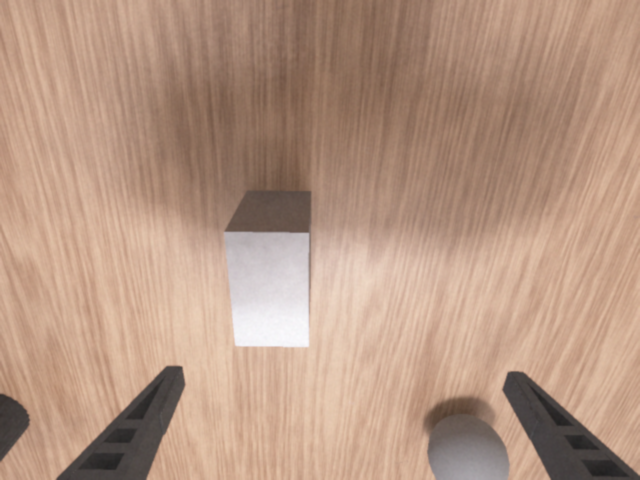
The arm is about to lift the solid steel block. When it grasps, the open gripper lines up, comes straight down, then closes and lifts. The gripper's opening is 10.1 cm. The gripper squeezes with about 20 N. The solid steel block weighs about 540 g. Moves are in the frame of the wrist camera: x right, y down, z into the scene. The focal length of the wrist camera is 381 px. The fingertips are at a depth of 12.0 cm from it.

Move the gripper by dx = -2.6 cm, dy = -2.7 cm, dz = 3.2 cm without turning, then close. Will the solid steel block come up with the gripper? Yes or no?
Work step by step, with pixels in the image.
Open fingertips: (148, 278) and (401, 283)
Their height above the table: 3.7 cm
Way in: clear.
The fingers overlap it by 1.0 cm from their tips.
Width at the pads: 2.9 cm
Once gripped, the pads press on it head-on.
Weight: about 540 g
Center of mass: (275, 263), 0.0 cm horizontally from the middle of where it's gripped
The pads can hold that.
Answer: Yes

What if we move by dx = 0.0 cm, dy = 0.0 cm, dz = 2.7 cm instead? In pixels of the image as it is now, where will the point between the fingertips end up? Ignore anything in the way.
(340, 352)

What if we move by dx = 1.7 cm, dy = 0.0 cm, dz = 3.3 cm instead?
(381, 348)

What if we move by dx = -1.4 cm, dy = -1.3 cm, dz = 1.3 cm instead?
(302, 327)

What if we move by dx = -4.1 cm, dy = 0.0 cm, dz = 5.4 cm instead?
(247, 335)

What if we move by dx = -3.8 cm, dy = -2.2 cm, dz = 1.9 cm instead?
(238, 298)

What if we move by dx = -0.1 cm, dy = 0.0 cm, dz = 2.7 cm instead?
(337, 352)
